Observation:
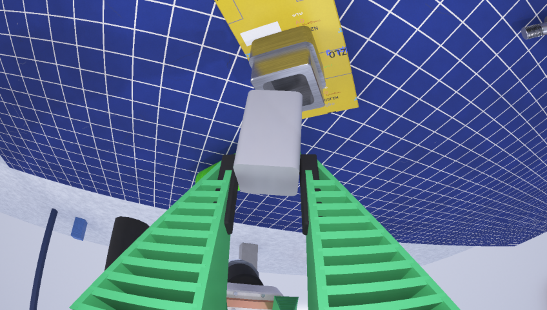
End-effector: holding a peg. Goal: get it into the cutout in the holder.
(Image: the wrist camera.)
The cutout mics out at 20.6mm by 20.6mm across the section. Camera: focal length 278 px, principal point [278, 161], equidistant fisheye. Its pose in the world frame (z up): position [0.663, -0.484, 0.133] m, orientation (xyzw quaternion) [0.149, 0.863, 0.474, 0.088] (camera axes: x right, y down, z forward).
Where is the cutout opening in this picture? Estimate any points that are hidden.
[289, 93]
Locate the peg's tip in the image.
[275, 109]
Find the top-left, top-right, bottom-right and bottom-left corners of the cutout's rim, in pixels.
[260, 83], [304, 72], [315, 103], [276, 112]
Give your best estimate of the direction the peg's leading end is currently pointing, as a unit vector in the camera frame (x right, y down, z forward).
[0.08, -0.85, 0.52]
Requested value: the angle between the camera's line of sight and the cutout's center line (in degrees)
44 degrees
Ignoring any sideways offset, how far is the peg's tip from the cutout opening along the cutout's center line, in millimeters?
24 mm
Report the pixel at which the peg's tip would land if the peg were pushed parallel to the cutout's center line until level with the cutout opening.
[276, 69]
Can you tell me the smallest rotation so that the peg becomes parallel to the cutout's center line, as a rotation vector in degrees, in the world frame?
[-1, -4, 0]
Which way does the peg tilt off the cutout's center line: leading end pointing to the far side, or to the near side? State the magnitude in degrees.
near side, 1 degree
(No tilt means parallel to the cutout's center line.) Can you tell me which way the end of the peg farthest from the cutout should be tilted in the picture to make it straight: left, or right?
Right
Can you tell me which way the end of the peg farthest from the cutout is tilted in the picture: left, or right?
Left
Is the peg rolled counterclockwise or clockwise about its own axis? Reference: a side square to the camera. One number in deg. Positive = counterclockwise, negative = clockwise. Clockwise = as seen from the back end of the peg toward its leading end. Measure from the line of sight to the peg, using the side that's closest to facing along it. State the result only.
+6
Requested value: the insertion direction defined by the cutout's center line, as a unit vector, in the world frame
[0.00, 0.00, -1.00]
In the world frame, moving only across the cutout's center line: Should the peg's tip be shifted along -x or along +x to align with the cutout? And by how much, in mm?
0 mm
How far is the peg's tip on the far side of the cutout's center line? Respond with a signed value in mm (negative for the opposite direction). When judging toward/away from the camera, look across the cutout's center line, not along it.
-15
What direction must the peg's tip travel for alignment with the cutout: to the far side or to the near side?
far side
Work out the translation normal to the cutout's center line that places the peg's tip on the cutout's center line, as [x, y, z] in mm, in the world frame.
[-0.5, 16.0, 0.0]
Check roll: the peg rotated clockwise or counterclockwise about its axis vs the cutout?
clockwise
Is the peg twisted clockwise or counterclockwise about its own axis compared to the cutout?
clockwise
